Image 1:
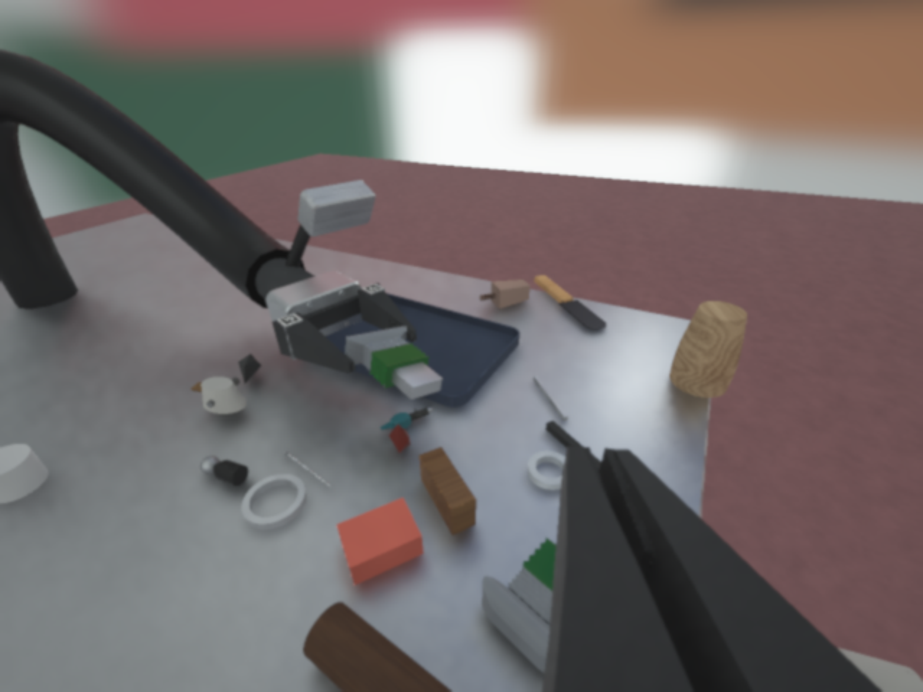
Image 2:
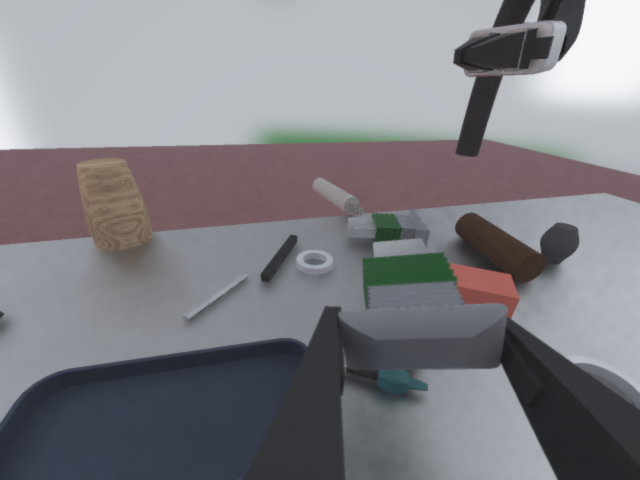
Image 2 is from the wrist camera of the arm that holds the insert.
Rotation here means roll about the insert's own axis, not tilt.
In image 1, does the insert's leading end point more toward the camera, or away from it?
toward

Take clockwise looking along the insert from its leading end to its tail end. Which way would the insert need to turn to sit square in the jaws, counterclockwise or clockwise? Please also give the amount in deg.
counterclockwise, 11°
